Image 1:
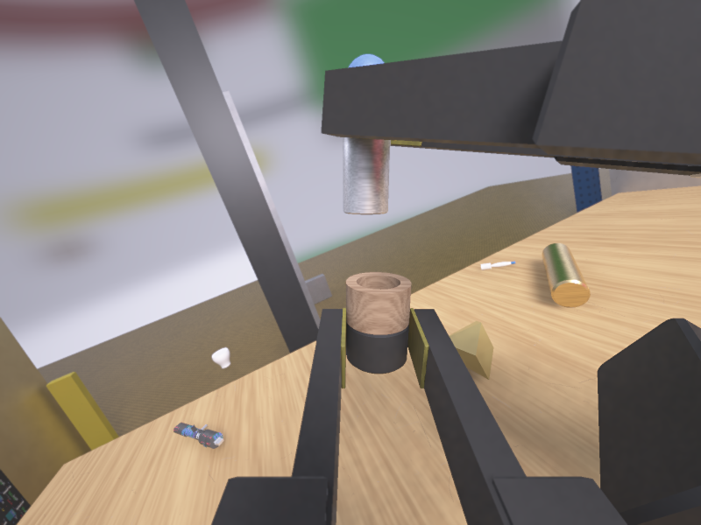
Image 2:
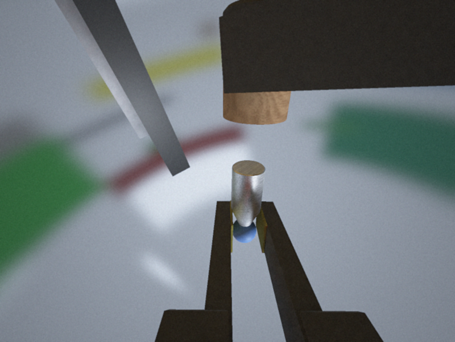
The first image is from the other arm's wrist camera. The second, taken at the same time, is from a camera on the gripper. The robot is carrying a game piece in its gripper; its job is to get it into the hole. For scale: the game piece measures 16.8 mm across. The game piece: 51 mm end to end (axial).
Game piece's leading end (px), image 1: (365, 212)
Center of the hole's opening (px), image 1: (378, 281)
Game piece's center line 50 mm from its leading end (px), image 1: (367, 60)
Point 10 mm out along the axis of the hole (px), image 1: (379, 256)
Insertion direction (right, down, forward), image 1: [0.00, 0.97, 0.26]
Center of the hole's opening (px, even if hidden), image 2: (254, 116)
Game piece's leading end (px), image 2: (248, 166)
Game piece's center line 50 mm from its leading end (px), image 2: (243, 237)
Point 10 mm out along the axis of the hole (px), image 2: (252, 140)
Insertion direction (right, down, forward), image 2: [0.01, -0.88, -0.48]
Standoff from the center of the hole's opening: 26.1 mm
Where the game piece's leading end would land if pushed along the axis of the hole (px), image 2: (252, 113)
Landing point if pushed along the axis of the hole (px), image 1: (364, 278)
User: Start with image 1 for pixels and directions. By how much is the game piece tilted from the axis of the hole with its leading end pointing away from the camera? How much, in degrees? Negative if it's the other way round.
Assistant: 0.0
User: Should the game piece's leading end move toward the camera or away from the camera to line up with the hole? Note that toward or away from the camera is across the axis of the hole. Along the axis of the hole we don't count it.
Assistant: Toward
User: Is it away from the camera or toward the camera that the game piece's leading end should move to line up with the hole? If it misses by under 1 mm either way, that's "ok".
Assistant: Toward
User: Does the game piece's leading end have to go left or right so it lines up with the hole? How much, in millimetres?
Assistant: Right, 5.4 mm
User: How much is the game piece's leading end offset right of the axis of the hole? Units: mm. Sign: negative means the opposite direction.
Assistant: -5.4
